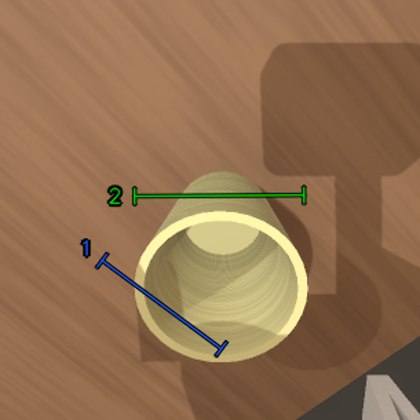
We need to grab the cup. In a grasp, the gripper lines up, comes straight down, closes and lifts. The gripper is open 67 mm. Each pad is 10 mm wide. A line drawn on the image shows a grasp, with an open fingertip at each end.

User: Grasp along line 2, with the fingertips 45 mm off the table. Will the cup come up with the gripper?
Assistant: No.
